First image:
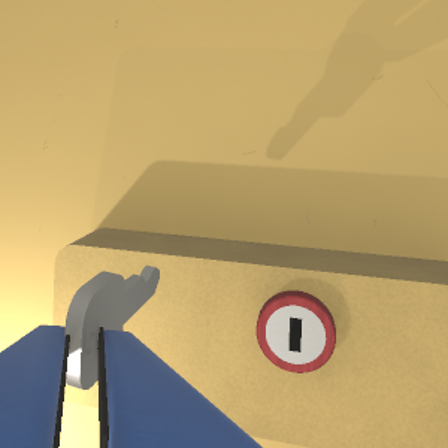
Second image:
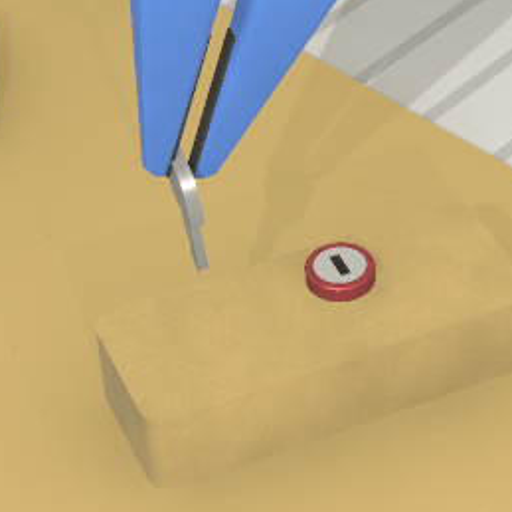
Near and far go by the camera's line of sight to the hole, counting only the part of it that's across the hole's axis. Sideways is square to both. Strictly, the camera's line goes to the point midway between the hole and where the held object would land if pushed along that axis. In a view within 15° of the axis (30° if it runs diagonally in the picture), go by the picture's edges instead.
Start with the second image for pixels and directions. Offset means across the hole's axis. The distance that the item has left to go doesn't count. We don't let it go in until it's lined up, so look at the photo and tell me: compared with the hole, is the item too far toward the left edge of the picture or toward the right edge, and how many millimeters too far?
Toward the left edge, 35 mm
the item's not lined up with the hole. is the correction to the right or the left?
to the right
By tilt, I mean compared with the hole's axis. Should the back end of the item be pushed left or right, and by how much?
Right, 4°
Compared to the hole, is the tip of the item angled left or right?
Right.
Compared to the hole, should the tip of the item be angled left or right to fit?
Left.
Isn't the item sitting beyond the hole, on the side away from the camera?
No
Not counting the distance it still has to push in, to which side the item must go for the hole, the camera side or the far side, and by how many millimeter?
To the far side, 1 mm.
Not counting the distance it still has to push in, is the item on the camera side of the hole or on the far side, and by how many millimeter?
On the camera side, 1 mm.
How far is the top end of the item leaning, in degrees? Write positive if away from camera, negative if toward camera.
-7°
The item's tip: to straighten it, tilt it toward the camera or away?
Toward, by 7°.
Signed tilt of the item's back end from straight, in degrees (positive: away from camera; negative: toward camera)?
-7°
